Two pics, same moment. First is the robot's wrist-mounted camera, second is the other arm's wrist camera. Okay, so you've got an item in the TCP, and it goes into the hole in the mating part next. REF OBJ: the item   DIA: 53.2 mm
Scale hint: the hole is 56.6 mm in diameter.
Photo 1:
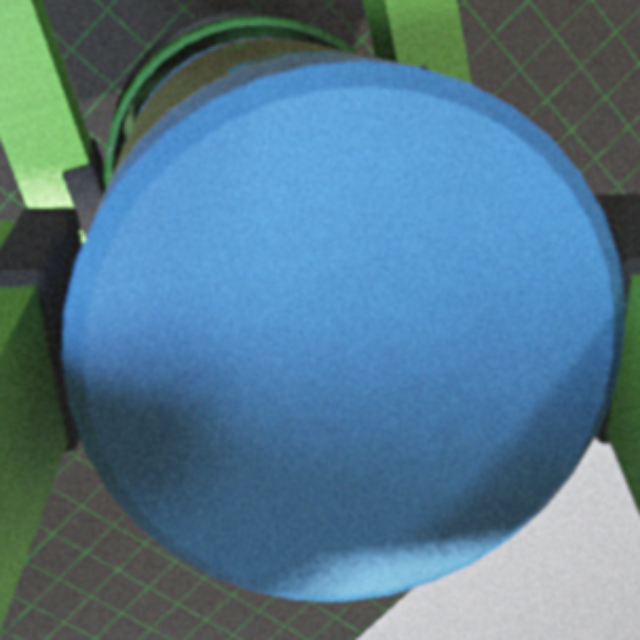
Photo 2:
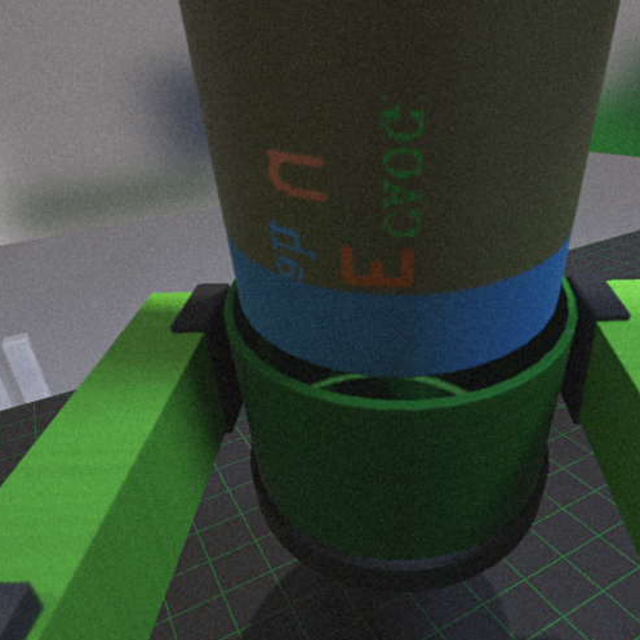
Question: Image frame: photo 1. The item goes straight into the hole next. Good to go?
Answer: Yes. It's lined up and straight, so slide it straight in.
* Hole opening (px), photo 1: (261, 177)
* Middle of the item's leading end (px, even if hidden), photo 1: (264, 180)
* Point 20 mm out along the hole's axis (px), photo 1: (271, 196)
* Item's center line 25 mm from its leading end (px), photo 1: (277, 204)
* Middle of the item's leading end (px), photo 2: (398, 284)
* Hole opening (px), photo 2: (400, 288)
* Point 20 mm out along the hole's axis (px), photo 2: (401, 174)
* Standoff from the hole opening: 0 mm
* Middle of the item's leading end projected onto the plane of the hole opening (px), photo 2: (398, 286)
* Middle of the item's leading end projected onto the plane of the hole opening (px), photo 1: (264, 179)
